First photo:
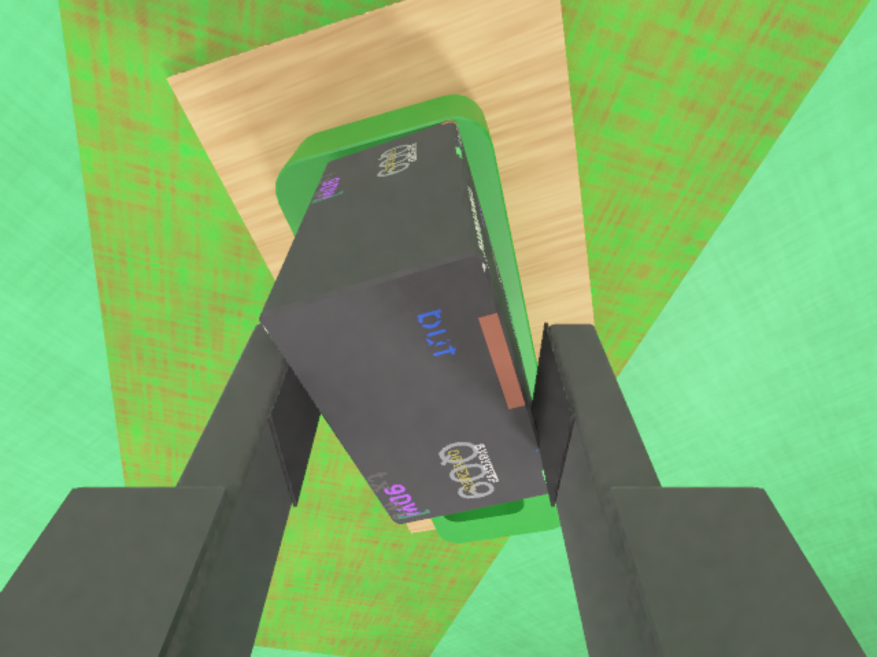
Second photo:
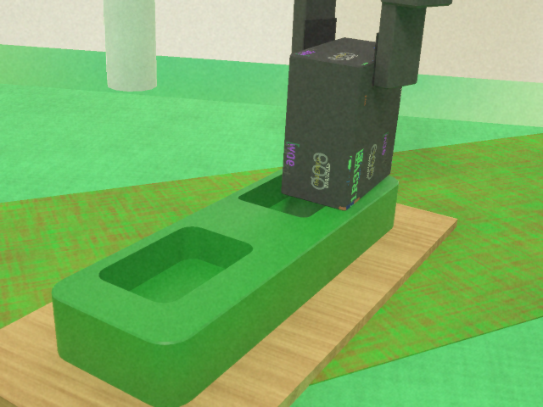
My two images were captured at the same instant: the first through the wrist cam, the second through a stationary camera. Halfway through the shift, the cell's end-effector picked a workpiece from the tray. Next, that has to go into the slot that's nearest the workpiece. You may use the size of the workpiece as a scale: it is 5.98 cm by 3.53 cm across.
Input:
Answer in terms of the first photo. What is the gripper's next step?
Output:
Roll the workpiece 3° clockwise, as seen from its rear end. Shift the workpiece 5 mm left and 18 mm farther from the camera. Then guide it straight in.
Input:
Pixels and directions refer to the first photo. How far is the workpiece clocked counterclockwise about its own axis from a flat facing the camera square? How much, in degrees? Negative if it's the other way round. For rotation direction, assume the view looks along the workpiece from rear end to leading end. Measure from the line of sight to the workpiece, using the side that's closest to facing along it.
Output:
+18
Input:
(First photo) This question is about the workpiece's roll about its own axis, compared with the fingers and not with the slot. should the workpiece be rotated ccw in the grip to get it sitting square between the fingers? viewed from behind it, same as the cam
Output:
no
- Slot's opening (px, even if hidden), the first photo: [403, 293]
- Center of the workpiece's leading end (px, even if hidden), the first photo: [426, 242]
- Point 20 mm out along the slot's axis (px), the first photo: [399, 332]
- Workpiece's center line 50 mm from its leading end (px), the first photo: [427, 355]
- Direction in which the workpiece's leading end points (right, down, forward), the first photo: [-0.03, -0.60, 0.80]
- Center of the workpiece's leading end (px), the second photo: [338, 183]
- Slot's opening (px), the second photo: [303, 188]
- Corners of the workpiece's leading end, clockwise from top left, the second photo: [281, 193], [332, 159], [389, 173], [345, 211]
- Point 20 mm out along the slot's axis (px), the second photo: [306, 150]
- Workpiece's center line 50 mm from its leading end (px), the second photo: [347, 87]
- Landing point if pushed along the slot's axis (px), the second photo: [338, 185]
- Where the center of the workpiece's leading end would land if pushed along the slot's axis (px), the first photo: [426, 241]
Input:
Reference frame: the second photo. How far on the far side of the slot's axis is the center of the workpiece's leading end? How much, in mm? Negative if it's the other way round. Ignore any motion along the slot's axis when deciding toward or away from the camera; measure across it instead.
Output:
+8
